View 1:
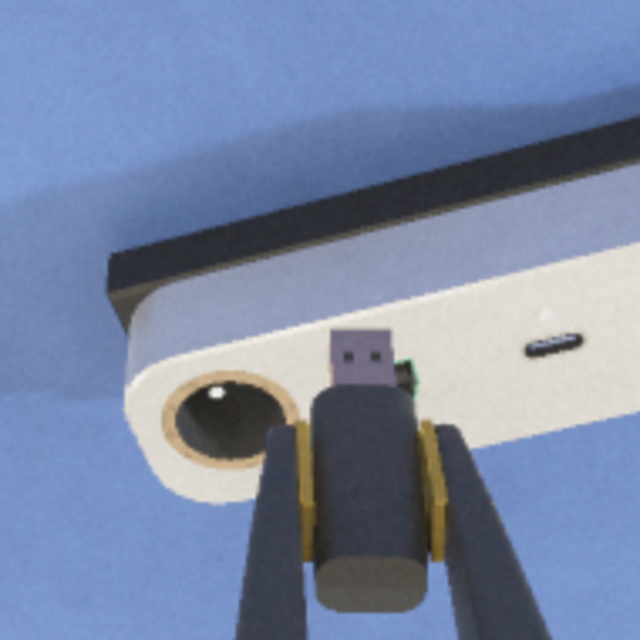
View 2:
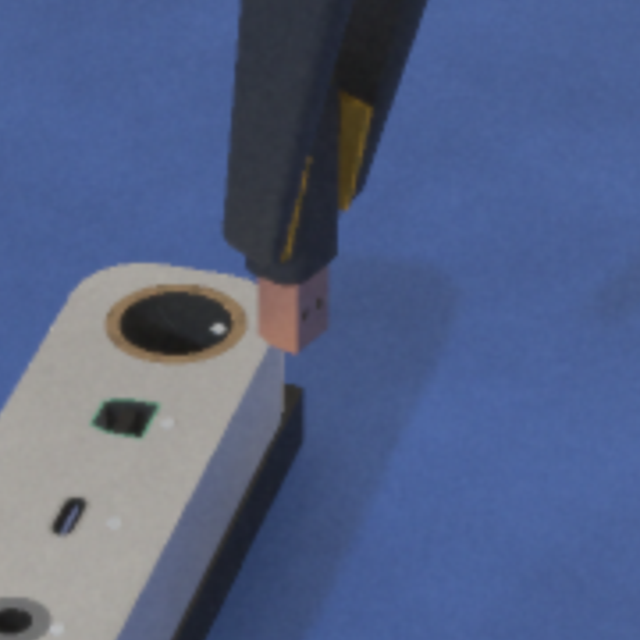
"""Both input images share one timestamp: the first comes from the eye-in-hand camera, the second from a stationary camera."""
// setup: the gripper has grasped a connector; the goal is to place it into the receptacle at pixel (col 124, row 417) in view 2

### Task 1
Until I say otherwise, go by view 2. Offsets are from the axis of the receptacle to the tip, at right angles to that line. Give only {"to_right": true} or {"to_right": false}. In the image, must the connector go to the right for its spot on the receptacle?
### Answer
{"to_right": false}
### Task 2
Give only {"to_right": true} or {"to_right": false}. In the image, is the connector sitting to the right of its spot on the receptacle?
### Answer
{"to_right": true}
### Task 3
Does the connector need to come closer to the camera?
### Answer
No.
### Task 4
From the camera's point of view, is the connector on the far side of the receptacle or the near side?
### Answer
The near side
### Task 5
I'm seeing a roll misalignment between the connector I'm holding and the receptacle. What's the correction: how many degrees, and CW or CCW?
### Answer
17.8° CCW
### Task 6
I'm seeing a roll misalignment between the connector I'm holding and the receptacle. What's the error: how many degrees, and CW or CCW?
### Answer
17.8° CW
